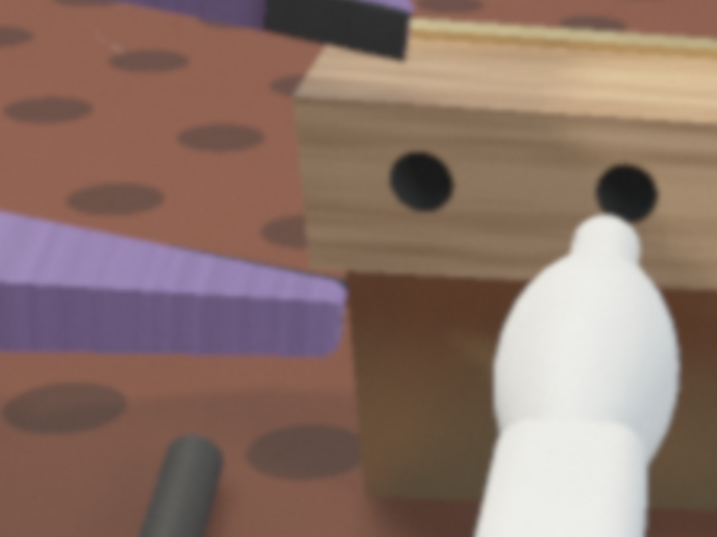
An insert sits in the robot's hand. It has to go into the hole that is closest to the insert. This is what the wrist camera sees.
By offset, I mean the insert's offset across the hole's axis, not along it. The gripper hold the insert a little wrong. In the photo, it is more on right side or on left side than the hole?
Left side
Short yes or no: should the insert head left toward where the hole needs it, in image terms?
No
